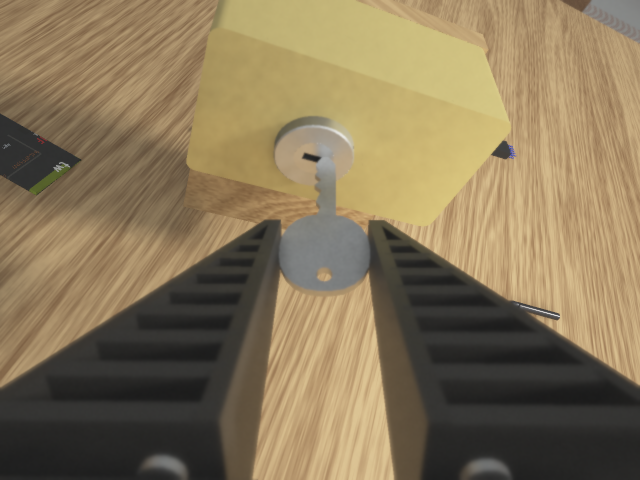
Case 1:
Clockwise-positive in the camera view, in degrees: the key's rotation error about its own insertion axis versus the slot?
-20°
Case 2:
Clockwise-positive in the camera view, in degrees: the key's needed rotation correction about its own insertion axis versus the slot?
20°
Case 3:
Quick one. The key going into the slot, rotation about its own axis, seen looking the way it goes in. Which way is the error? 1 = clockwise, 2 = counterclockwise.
2
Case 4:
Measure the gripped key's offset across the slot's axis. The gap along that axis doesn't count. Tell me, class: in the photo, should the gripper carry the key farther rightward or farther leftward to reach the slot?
It should carry it farther leftward.
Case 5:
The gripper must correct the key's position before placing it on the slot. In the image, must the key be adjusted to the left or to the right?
To the left
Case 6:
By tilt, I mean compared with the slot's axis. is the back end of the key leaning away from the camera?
yes
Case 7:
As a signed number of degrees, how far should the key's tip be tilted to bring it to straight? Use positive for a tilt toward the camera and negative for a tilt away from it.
-4°
